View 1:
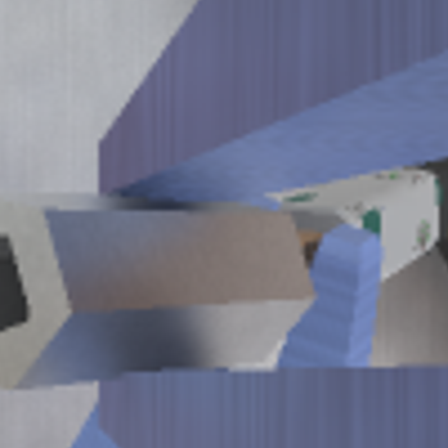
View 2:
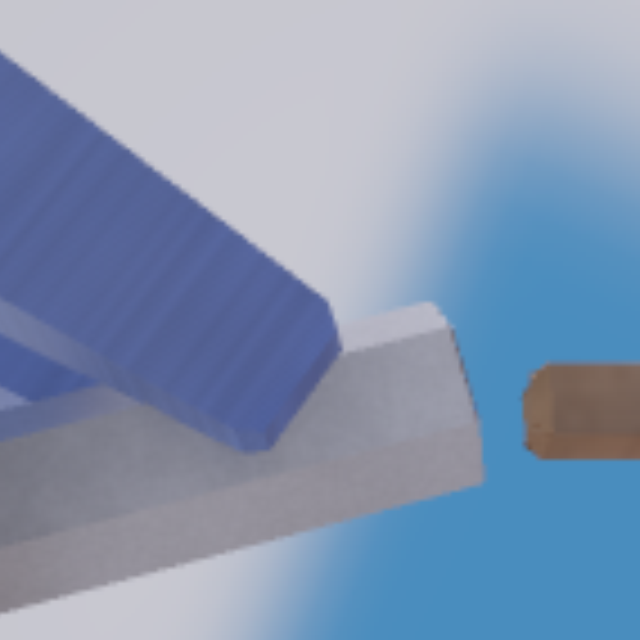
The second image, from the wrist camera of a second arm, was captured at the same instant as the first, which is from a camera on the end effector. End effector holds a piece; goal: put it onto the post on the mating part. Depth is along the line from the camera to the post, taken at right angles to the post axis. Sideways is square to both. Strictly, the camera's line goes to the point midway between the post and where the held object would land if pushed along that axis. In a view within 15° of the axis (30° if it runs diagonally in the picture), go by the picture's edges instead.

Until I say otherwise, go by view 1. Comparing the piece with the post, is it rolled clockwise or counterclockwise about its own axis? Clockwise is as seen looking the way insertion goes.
counterclockwise
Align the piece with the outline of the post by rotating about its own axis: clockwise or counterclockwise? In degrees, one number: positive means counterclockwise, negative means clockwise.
-22
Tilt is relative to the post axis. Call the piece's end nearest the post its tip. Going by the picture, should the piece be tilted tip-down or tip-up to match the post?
tip-up
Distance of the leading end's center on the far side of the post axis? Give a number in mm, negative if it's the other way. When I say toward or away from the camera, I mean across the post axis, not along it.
-3.4
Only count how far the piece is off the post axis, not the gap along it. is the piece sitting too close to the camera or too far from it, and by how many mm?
too close to the camera, 3.4 mm
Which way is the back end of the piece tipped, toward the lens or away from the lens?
Away from the lens
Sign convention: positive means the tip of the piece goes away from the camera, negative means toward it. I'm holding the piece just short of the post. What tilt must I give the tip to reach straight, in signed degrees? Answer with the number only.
10
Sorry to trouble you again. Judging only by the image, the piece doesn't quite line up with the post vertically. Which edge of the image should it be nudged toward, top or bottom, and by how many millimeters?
Bottom, 0.8 mm
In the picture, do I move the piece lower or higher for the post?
Move it lower in the picture.
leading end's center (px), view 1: (239, 279)
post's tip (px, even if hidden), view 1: (224, 297)
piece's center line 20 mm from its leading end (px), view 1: (122, 284)
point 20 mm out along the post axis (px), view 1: (163, 327)
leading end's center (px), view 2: (459, 391)
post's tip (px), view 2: (527, 411)
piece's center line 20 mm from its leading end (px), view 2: (218, 454)
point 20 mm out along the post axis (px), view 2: (276, 410)
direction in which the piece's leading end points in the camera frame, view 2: [0.95, -0.26, 0.16]
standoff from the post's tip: 5.1 mm
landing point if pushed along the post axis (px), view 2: (520, 391)
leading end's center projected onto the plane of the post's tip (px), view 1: (252, 273)
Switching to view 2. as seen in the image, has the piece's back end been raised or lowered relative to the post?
it's been lowered.
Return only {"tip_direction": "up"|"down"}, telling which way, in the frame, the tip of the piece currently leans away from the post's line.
{"tip_direction": "up"}
